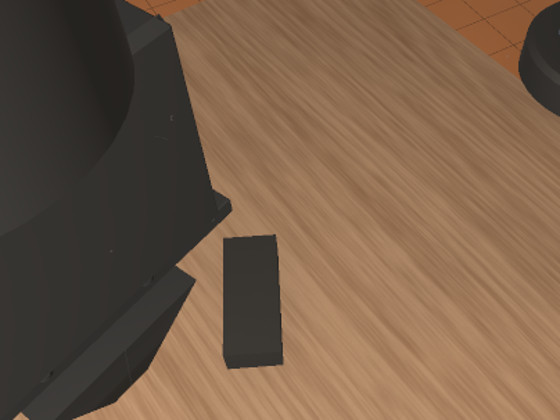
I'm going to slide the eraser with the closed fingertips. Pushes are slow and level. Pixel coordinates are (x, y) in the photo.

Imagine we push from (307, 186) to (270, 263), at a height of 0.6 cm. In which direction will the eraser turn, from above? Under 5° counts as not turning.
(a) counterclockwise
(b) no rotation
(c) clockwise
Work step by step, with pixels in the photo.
In the photo, it goes mostly down.
The center of mass is at (252, 299).
The push's line passes through the center of mass.
Pushing down, through the center of mass, slides it with almost no turn.
Answer: b
